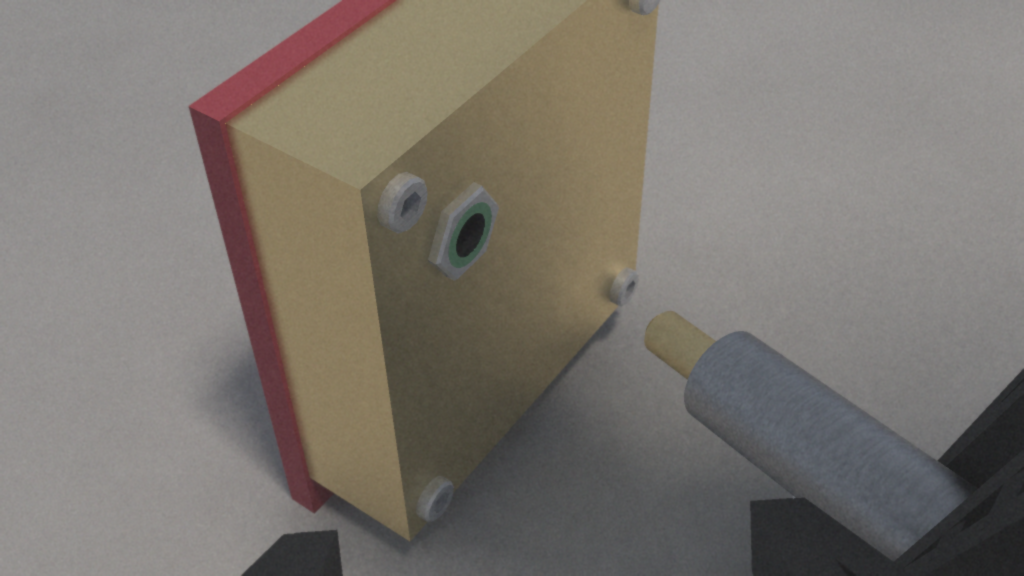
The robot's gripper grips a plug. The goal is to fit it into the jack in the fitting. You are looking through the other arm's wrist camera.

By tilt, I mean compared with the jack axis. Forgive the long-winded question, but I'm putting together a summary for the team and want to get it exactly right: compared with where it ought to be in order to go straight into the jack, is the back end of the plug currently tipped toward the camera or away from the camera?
Toward

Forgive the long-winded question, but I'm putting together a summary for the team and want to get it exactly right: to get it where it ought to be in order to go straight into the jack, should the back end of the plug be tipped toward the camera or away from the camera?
Away

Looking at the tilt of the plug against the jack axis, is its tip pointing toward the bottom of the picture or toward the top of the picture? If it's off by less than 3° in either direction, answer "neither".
up

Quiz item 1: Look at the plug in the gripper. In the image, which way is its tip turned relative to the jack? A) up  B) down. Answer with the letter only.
A

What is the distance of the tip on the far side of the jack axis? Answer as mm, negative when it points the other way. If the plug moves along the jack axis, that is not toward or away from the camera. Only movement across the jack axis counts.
0.6

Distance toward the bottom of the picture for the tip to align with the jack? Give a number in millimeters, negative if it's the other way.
-0.1
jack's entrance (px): (470, 235)
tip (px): (657, 327)
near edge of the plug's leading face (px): (649, 322)
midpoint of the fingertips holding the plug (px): (914, 561)
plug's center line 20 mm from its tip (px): (780, 418)
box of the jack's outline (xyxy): [455, 212, 484, 257]
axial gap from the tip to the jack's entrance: 27.4 mm
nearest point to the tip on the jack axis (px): (656, 326)
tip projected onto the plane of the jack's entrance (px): (471, 236)
